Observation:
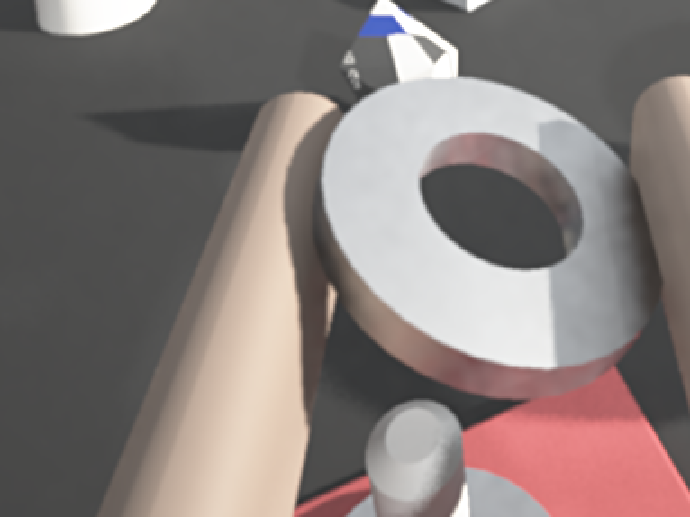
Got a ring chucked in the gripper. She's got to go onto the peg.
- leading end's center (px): x=487, y=227
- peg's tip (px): x=413, y=435
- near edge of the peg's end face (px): x=413, y=463
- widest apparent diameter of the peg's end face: 59 px
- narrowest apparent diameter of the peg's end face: 51 px
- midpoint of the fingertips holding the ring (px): x=493, y=135
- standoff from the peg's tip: 11.0 mm
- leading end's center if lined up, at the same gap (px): x=402, y=352
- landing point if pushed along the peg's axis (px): x=490, y=306

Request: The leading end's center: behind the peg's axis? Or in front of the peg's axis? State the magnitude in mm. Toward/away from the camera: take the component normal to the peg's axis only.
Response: 11.3 mm behind

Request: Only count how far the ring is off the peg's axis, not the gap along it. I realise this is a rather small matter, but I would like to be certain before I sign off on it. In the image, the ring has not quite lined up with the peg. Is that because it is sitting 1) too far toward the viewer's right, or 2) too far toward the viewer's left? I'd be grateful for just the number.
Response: 1

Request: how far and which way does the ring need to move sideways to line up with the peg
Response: 7.8 mm left

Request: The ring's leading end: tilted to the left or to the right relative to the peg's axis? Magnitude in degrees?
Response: 21.4° left

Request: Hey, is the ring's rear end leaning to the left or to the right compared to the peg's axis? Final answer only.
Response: right
